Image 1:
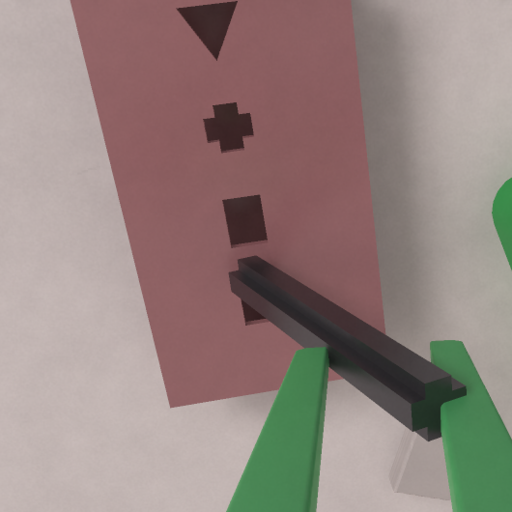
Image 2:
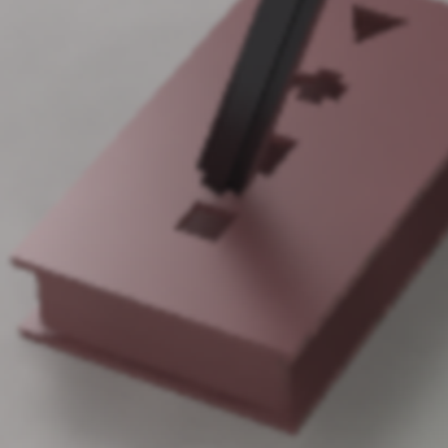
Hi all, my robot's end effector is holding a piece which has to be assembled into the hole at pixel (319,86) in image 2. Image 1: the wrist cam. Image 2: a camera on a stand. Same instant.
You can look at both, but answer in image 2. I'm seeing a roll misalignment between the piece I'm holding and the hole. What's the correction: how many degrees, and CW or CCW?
2.3° CCW
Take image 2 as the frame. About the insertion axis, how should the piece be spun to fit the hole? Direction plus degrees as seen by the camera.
CCW 2.3°
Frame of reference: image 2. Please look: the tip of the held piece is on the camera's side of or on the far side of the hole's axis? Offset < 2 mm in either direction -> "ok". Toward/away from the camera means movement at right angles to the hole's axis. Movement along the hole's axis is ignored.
camera's side
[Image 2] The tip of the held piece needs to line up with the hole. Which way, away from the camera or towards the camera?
away
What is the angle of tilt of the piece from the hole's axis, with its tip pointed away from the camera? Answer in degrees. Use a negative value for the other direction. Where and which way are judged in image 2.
8.8
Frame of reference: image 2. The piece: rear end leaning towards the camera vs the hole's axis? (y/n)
yes
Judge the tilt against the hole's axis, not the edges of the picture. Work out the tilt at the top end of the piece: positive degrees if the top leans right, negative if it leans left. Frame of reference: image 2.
+17.4°
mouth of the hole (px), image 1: (228, 127)
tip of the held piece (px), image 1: (249, 277)
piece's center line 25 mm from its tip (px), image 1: (293, 307)
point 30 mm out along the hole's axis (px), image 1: (229, 156)
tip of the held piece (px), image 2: (223, 175)
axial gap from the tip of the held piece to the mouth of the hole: 3.3 mm
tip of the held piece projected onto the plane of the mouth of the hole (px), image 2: (224, 190)
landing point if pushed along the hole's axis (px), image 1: (249, 272)
